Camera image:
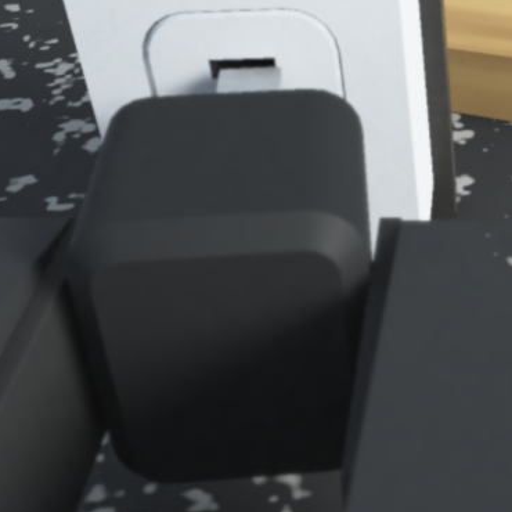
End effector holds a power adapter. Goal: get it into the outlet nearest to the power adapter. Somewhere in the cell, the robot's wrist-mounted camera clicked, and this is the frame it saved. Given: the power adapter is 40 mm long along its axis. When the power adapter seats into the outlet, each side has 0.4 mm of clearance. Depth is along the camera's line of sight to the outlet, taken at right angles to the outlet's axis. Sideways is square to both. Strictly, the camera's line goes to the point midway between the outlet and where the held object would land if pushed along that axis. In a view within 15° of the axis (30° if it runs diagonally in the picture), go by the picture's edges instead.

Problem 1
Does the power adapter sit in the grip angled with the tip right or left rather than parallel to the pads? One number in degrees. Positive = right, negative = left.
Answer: -6.8
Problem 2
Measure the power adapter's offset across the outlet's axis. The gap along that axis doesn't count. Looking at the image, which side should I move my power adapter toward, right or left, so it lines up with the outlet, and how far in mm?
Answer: Left, 0.8 mm
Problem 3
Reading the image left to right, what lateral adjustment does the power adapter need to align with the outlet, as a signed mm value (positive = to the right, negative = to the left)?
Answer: -0.8 mm
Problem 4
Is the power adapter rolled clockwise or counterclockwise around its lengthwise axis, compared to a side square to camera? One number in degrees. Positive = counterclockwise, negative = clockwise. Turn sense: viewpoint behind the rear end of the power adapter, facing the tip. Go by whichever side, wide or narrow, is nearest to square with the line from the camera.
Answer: +11.6
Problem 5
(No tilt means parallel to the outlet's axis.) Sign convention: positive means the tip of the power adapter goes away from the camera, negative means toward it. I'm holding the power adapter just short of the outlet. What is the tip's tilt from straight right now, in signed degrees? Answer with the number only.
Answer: 2.7
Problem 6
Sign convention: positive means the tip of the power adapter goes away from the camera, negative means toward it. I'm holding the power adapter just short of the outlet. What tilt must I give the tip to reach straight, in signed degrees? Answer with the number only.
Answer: -2.7
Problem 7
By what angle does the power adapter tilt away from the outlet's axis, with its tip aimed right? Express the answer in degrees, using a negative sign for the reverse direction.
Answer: -6.3
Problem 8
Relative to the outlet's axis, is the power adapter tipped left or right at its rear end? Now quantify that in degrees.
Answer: 6.3° right
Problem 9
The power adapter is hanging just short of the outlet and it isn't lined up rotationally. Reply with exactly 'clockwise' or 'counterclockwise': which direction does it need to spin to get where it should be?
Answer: counterclockwise
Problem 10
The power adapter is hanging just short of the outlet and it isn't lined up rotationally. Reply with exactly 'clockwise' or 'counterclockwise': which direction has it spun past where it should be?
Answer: clockwise
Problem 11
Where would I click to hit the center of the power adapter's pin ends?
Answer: (258, 125)
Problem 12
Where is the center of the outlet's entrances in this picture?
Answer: (253, 120)
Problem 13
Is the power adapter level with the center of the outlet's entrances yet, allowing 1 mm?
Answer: yes
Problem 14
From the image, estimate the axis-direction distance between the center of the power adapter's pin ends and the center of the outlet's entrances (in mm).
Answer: 0.5
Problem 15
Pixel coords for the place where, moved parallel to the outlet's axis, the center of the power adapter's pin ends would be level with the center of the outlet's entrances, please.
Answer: (259, 123)
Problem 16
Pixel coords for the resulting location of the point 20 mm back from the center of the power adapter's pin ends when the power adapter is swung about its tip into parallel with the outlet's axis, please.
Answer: (222, 234)
